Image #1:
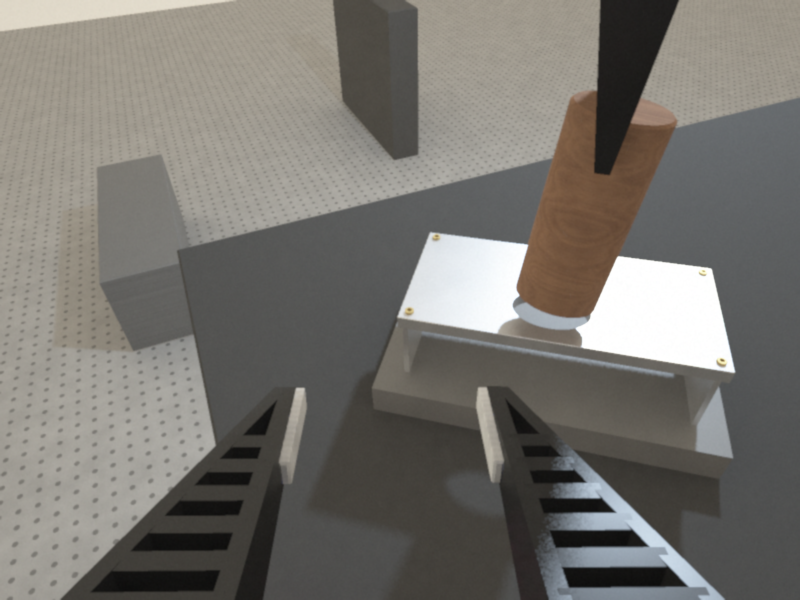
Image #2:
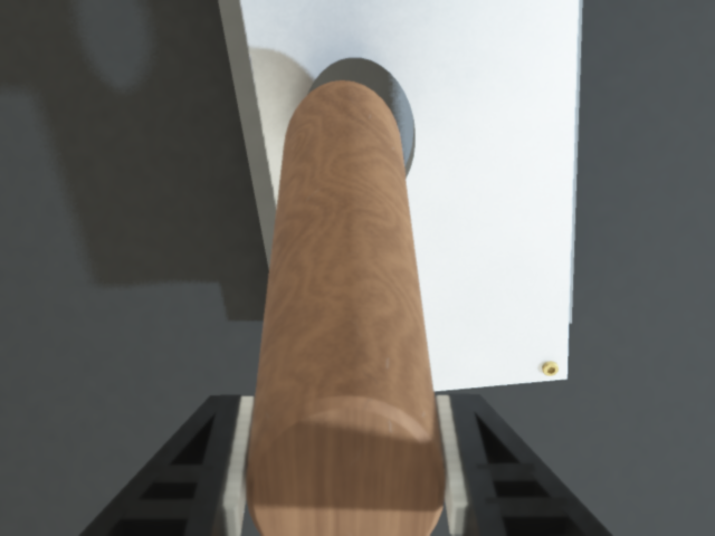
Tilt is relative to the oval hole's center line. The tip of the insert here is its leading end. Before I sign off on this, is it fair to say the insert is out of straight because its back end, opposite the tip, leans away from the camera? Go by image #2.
Yes

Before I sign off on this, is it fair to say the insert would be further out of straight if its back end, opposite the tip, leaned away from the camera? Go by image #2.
Yes

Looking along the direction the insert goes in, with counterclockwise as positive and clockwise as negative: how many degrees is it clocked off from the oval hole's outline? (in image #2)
-6.4°

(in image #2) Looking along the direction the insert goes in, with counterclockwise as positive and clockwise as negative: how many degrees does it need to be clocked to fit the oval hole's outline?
6.4°

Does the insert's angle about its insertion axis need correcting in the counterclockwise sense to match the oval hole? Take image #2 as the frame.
Yes.

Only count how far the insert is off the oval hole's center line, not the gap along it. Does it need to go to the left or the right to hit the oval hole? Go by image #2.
right

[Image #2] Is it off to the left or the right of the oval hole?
left

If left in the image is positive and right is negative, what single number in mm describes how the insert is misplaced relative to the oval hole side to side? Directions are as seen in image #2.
+4.3 mm
